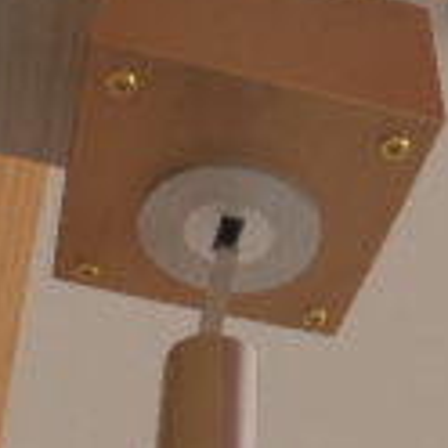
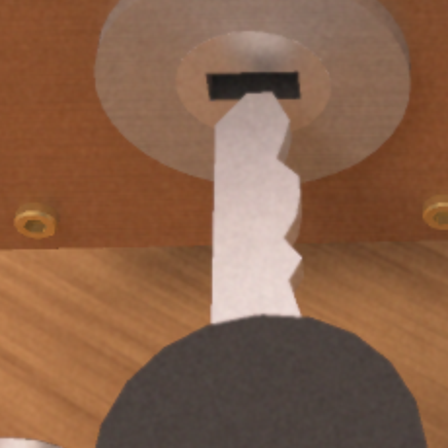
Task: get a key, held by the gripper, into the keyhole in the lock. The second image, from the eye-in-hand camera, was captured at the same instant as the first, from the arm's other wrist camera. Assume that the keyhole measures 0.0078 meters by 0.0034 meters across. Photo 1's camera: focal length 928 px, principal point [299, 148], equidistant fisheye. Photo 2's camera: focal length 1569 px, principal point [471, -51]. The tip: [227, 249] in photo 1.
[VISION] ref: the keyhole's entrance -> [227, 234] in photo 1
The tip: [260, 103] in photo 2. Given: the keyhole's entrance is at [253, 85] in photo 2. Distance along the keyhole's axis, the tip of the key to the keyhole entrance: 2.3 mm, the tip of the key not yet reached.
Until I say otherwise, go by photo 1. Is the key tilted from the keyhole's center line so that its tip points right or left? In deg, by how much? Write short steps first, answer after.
Tip at [227, 249]
10 mm back along its center line: [215, 304]
If it were straight, that would be at [221, 303]
The difference has a component of 6.7 px left
At about 7.3 px/mm, that's 6.7 / 7.3 = 0.9 mm
Its tail end leans asin(0.9 / 10) = 5° that way, so its tip points right
Answer: right, 5 degrees
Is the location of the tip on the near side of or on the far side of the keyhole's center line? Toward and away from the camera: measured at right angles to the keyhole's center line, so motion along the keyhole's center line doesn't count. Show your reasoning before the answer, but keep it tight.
Photo 1: tip at [227, 249], keyhole at [227, 234]
Photo 2: tip at [260, 103], keyhole at [253, 85]
Let g be the gap along the axis, d the offset away from photo 1's camera, and s the offset to the right in photo 1
s ≈ 0.2 mm
In photo 1 it looks 2.2 mm out along the axis: 0.73 g + 0.69 d = 2.2
In photo 2 it looks 0.7 mm across the axis (right is positive): 0.96 d - 0.29 s = 0.7
Solving: g = 2.3 mm, d = 0.8 mm
Answer: far side
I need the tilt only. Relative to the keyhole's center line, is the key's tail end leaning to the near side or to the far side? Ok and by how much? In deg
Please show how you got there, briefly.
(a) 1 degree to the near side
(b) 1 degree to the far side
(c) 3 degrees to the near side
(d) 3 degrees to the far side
Tip at [227, 249]
10 mm back along its center line: [215, 304]
If it were straight, that would be at [221, 303]
The difference has a component of 2.2 px to the far side
At about 4.57 px/mm, that's 2.2 / 4.57 = 0.5 mm
Its tail end leans asin(0.5 / 10) = 3° that way, so its tip points to the near side
Answer: d
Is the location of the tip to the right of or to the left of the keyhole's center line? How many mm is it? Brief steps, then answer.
Tip at [227, 249], keyhole at [227, 234]
Gap along the axis ≈ 2.3 mm
Pushed straight in, it lands at [228, 238]
Its miss has a component of 1.1 px right
Scale that way ≈ 6.86 px/mm
Offset = 1.1 / 6.86 = 0.2 mm
Answer: right, 0.2 mm
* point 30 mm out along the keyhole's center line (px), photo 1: [210, 408]
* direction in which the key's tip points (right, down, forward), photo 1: [0.12, -0.68, 0.72]
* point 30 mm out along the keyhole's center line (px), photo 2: [224, 397]
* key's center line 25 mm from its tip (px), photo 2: [261, 375]
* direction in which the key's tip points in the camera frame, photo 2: [-0.09, -0.73, 0.68]
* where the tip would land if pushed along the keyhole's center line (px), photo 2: [262, 83]
